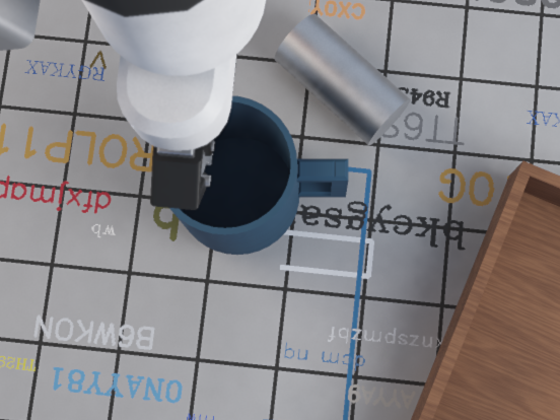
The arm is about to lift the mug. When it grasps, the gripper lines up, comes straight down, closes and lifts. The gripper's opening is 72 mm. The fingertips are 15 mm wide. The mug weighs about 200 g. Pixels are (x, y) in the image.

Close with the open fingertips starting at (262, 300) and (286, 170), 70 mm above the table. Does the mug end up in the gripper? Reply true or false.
false
